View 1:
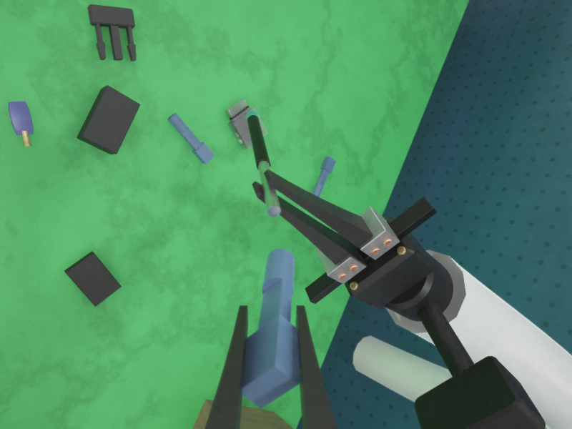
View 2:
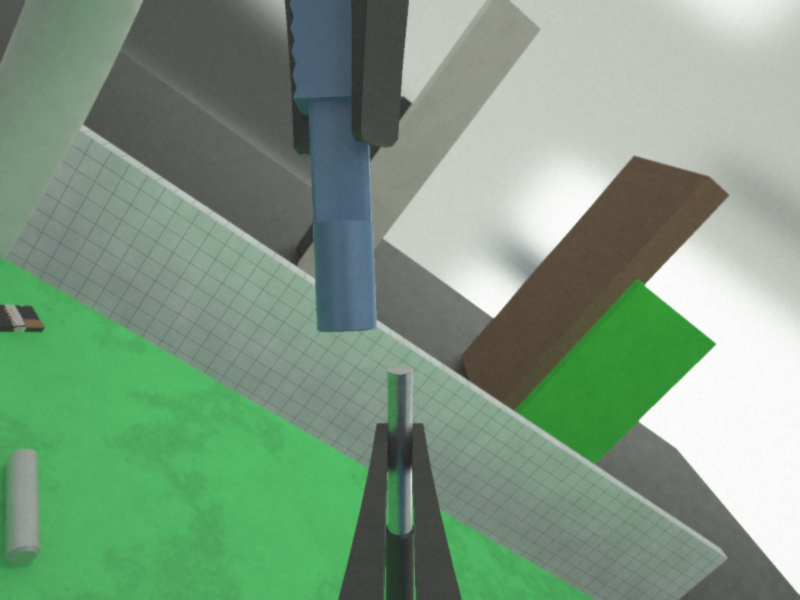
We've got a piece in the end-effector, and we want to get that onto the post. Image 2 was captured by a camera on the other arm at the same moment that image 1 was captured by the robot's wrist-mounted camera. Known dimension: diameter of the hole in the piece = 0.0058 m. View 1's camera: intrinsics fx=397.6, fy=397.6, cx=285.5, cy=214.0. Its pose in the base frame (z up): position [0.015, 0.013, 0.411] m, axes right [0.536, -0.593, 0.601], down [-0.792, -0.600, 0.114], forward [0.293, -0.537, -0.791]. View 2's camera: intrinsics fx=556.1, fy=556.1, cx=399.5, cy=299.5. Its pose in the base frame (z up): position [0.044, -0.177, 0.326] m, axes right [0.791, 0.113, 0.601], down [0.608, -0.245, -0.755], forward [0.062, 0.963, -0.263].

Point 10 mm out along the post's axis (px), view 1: [277, 226]
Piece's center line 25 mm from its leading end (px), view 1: [276, 300]
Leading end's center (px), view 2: [347, 330]
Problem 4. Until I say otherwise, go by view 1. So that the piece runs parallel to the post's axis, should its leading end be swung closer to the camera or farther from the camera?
Closer
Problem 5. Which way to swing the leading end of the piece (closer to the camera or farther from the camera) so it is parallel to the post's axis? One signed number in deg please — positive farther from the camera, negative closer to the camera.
-11
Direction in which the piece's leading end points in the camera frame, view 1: [0.04, -0.44, 0.89]
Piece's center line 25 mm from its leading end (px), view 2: [341, 195]
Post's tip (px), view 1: [274, 211]
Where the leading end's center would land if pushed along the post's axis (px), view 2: [348, 391]
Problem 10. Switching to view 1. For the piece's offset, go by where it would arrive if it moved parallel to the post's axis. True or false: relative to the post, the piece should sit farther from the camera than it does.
False
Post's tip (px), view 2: [399, 369]
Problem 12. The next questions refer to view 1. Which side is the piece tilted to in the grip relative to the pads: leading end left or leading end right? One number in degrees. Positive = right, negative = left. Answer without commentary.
+4
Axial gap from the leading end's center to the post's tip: 12.3 mm
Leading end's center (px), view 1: [280, 260]
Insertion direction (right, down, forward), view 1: [-0.15, -0.57, 0.81]
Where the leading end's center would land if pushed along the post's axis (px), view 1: [276, 240]
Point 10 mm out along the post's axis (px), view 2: [399, 323]
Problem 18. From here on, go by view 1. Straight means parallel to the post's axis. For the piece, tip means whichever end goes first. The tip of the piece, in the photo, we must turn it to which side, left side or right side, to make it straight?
left
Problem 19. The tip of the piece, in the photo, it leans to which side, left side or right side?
right
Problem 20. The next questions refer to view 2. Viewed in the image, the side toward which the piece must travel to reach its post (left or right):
Right
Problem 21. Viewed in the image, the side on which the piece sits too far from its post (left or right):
Left
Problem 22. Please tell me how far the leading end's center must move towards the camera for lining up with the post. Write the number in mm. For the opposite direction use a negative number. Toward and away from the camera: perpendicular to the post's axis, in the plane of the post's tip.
-11.0
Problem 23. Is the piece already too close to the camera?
Yes
